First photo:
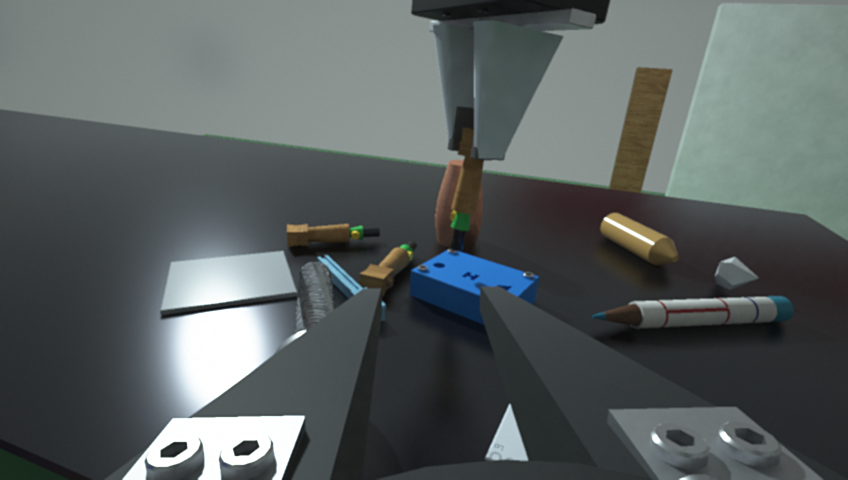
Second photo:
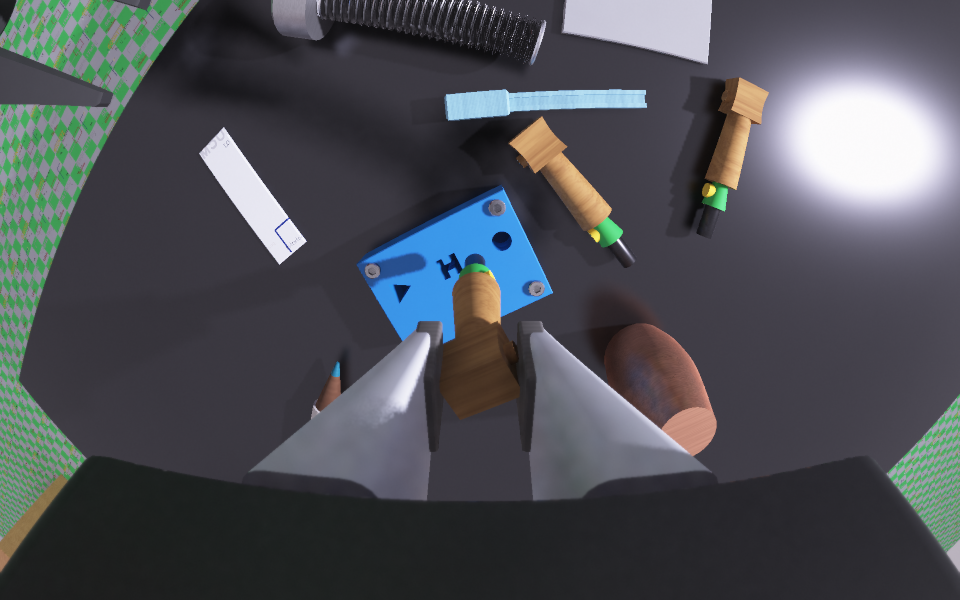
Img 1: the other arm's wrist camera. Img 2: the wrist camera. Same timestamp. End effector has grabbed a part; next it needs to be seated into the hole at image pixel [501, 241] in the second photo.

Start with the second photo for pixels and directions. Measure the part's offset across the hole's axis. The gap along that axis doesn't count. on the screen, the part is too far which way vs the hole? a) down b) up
a

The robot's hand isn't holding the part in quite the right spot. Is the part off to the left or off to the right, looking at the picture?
It's off to the left.

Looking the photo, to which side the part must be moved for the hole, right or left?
Right

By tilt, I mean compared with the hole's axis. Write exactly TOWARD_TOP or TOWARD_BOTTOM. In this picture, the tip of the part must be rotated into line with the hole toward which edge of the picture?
TOWARD_BOTTOM
